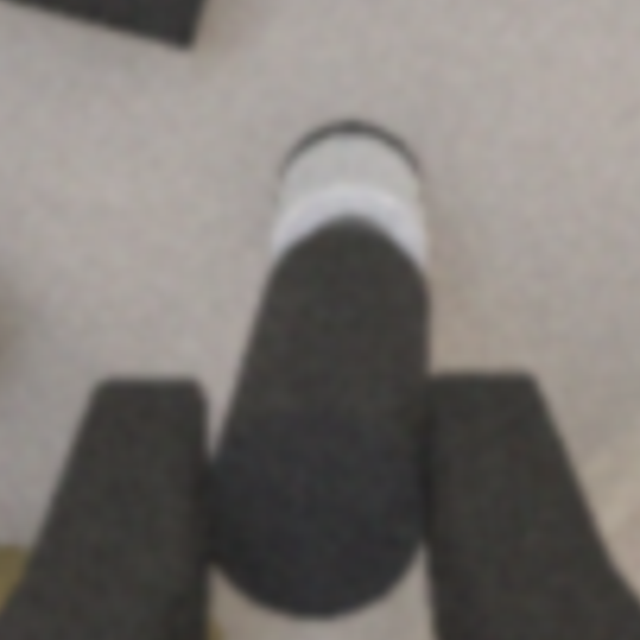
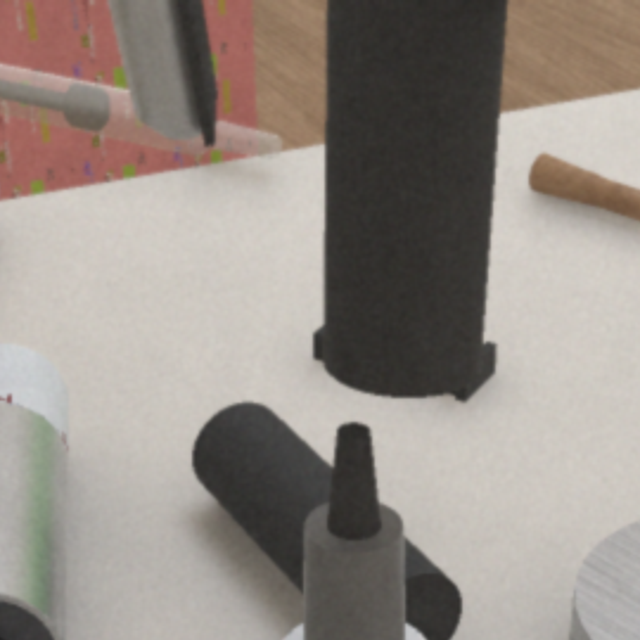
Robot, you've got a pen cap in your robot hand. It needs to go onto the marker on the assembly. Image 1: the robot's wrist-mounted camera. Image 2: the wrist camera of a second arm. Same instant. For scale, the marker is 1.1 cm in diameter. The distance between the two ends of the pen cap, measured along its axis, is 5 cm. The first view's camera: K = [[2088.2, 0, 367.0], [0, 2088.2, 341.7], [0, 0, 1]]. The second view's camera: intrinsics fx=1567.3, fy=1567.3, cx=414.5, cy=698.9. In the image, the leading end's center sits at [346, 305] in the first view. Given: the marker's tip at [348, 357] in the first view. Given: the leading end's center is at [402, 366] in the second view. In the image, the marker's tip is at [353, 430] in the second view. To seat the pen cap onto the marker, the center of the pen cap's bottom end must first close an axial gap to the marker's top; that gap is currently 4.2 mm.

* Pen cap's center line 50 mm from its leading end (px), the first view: [312, 515]
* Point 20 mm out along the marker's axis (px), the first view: [346, 446]
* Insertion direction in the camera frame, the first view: [0.00, -0.37, 0.93]
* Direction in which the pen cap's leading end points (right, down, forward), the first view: [0.04, -0.30, 0.95]
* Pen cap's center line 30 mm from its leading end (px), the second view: [415, 35]
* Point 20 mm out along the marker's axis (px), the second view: [353, 228]
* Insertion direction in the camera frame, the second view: [-0.02, 0.77, 0.64]
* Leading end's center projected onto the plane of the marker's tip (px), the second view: [401, 406]
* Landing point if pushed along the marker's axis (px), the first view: [346, 289]
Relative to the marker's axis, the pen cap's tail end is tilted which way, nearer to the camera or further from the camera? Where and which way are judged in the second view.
Further
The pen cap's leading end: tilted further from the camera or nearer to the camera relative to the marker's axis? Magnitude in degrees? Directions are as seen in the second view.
Nearer, 5°
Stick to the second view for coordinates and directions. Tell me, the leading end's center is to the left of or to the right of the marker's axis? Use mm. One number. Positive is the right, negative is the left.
4.6
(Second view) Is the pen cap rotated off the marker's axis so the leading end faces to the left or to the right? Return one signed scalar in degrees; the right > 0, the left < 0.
-1
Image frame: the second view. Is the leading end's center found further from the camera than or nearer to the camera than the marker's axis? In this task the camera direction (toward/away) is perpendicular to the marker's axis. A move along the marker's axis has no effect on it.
Further
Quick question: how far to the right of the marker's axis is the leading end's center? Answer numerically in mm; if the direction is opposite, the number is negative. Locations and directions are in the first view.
-0.2
